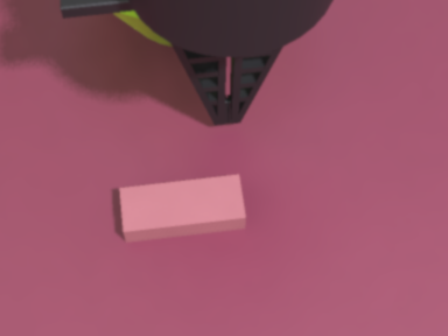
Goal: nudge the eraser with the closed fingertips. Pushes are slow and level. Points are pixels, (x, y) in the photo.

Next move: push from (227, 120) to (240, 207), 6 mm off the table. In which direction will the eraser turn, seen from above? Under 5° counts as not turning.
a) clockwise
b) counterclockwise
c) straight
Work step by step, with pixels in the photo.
In the photo, it goes mostly down.
The center of mass is at (182, 208).
The push's line passes right of the center of mass.
Pushing down, right of the center of mass, turns it clockwise.
Answer: a
